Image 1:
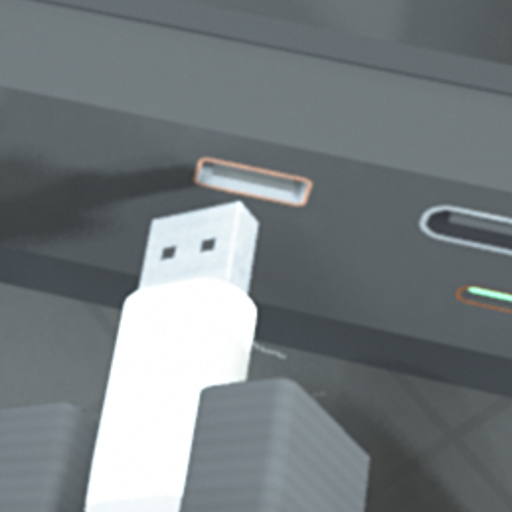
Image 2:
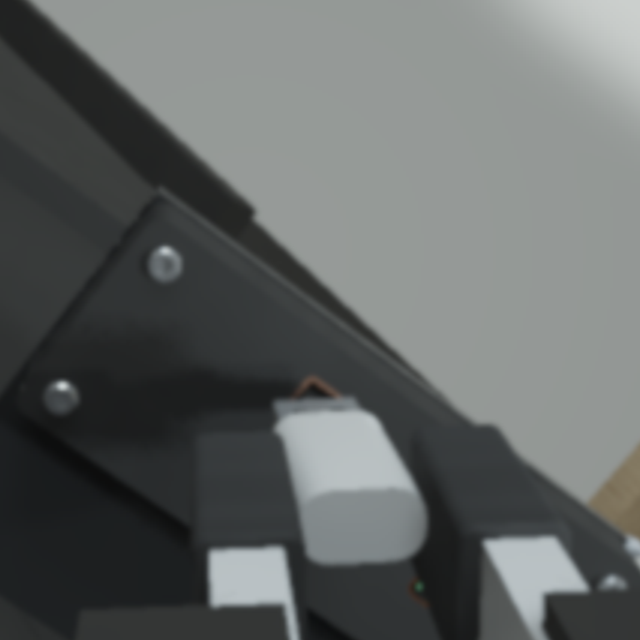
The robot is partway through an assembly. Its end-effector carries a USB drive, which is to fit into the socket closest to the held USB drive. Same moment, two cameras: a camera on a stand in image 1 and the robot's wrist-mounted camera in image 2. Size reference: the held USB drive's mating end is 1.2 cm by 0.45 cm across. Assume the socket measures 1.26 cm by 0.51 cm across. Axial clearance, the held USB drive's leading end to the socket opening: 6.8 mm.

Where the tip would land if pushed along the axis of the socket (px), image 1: (213, 173)
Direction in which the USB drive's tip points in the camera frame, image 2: [-0.09, -0.18, 0.98]

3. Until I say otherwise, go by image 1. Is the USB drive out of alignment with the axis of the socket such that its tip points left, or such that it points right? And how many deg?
0 degrees

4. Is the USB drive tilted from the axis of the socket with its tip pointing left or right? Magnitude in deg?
0 degrees
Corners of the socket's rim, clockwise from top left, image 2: (311, 378), (375, 425), (354, 450), (290, 404)
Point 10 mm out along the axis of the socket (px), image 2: (341, 440)
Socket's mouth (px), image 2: (333, 414)

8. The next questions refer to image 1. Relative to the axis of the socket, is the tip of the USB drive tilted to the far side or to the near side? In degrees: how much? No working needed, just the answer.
Far side, 3 degrees

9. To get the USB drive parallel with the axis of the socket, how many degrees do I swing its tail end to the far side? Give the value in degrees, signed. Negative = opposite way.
3
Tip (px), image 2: (313, 414)

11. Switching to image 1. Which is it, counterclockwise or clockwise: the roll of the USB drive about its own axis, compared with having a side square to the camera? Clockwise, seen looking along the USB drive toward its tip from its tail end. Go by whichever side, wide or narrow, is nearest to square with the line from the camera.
Counterclockwise
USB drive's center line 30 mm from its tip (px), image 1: (166, 443)
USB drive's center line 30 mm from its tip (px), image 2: (349, 494)
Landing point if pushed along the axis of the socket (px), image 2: (309, 397)

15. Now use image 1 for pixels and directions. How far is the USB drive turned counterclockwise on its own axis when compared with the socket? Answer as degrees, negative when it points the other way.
39

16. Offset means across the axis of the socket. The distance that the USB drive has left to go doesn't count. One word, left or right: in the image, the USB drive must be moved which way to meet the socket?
right

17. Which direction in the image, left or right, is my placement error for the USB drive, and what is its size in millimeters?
Left, 5 mm
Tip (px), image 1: (204, 220)
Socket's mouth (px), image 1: (252, 181)
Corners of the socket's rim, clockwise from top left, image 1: (203, 159), (309, 181), (301, 204), (197, 182)
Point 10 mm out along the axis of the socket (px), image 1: (240, 252)

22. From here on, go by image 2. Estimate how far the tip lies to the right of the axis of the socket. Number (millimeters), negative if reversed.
-3

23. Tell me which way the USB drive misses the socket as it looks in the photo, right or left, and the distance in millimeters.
Left, 3 millimeters

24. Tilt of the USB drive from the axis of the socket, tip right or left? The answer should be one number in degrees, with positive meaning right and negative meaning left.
-3

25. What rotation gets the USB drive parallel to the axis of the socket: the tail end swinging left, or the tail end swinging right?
Left
